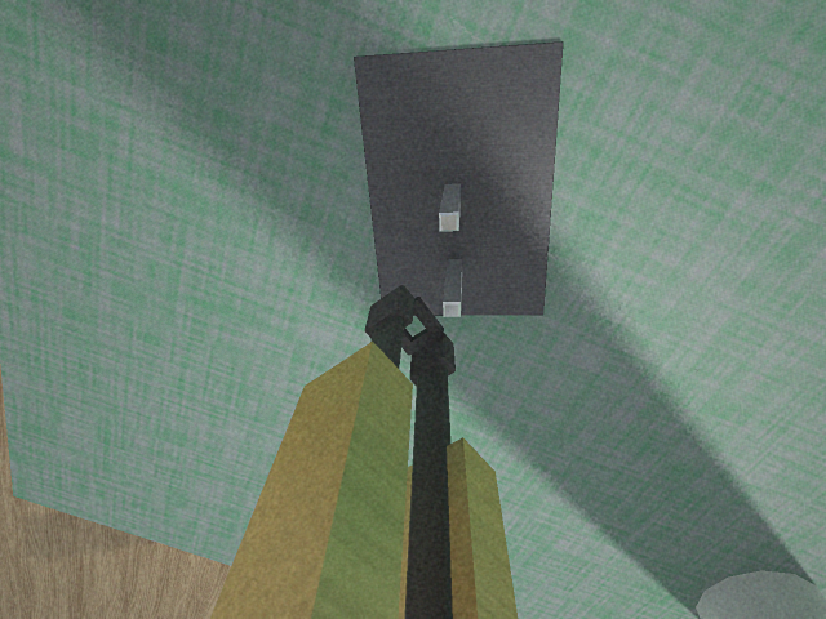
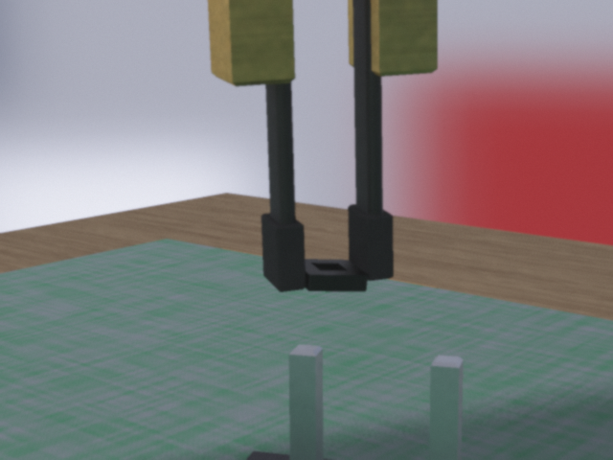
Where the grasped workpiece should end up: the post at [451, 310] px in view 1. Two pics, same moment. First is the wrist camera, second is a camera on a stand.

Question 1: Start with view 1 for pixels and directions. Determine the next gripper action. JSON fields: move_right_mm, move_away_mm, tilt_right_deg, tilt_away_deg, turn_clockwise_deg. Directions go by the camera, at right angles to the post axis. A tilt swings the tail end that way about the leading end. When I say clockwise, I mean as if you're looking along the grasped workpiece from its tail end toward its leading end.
{"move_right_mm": 12.1, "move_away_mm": -0.1, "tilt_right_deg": 2, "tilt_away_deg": 6, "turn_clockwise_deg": 34}
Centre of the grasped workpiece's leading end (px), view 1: (414, 323)
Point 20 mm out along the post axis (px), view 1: (449, 340)
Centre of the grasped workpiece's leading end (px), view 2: (327, 283)
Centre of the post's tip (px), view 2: (305, 348)
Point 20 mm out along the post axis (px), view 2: (305, 262)
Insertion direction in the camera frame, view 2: [0.01, 0.98, 0.19]
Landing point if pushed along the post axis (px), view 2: (327, 334)
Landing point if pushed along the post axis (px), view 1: (418, 305)
